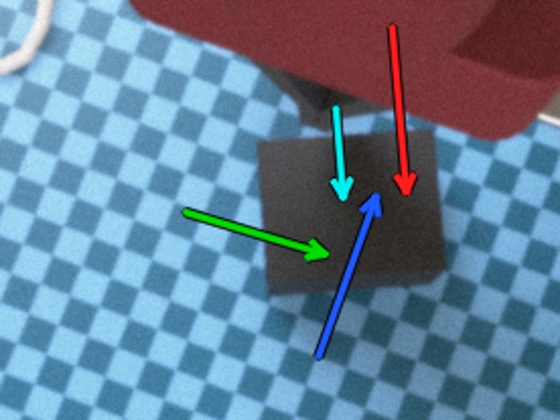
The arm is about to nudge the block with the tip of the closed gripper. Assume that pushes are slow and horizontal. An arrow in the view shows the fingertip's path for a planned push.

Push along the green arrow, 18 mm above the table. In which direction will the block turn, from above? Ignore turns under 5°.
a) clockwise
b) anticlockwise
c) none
b
